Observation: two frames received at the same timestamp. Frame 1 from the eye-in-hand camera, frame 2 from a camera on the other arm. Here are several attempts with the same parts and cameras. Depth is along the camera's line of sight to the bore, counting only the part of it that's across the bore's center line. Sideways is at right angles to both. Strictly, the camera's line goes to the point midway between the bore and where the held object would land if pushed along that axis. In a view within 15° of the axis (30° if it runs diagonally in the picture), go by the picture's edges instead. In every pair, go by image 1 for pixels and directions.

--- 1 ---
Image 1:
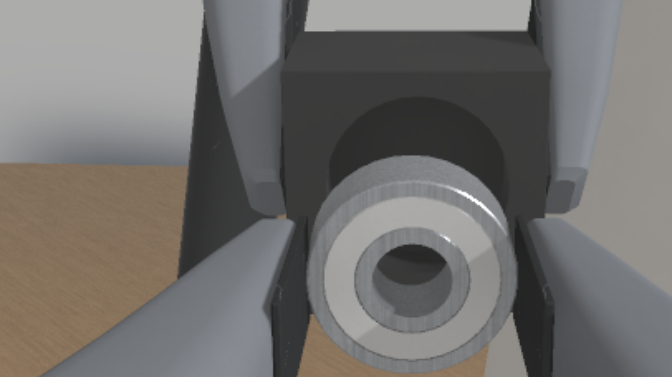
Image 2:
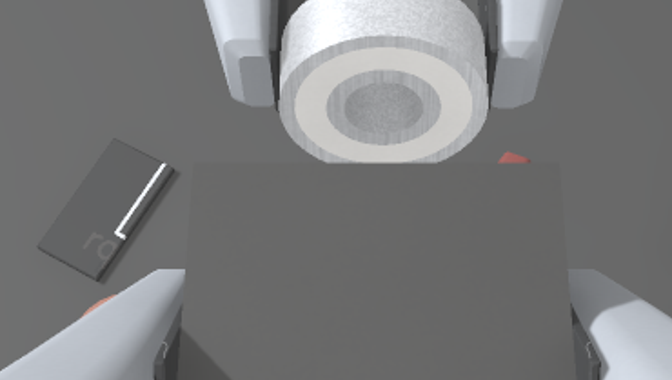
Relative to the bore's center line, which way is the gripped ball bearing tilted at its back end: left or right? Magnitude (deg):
0°

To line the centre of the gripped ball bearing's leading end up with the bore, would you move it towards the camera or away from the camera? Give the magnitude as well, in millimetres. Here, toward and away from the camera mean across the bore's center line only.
Towards, 2.6 mm

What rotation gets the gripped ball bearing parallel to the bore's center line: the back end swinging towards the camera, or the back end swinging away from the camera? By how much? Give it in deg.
Towards, 3°
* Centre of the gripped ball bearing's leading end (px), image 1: (410, 250)
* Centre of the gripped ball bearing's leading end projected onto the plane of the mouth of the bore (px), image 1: (409, 202)

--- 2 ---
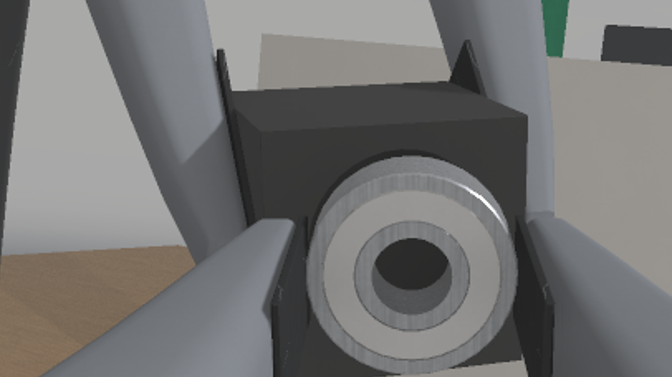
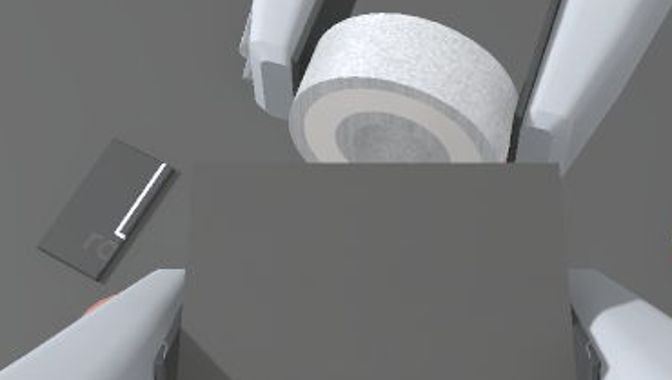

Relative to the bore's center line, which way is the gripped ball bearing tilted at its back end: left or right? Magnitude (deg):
Left, 17°

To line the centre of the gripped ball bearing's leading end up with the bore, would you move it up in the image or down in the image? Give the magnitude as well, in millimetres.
Down, 2.3 mm

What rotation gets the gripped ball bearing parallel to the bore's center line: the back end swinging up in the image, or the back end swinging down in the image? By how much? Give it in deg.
0°
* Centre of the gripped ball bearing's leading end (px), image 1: (411, 254)
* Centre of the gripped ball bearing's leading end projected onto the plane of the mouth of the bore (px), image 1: (385, 231)

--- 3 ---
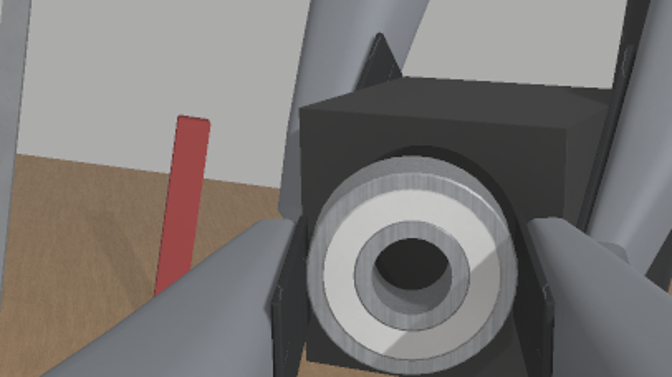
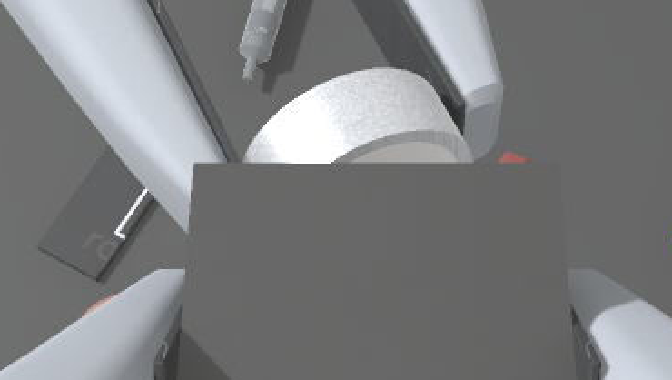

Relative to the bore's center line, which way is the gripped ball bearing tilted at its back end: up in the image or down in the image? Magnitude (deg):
Down, 14°

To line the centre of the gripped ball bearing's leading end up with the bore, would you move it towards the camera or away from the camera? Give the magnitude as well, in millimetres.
0.0 mm

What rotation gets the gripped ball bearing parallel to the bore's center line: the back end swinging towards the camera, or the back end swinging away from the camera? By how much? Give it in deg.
Away, 20°
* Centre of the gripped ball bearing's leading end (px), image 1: (411, 254)
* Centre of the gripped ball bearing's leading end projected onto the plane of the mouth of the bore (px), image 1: (428, 243)

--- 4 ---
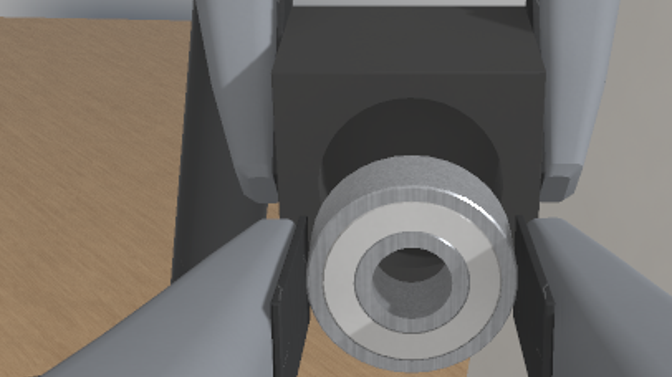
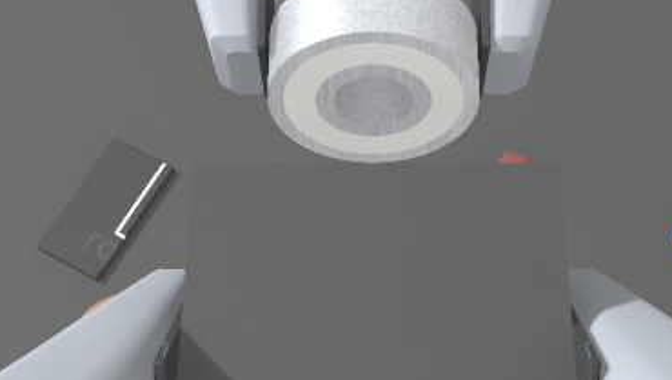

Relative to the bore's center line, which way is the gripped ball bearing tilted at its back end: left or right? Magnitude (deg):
0°

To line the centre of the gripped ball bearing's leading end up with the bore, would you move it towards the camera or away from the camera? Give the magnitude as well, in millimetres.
0.0 mm

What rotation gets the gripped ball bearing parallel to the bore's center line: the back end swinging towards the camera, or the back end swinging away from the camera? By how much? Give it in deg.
0°
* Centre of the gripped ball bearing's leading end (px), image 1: (411, 248)
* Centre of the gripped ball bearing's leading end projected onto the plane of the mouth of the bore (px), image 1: (411, 186)
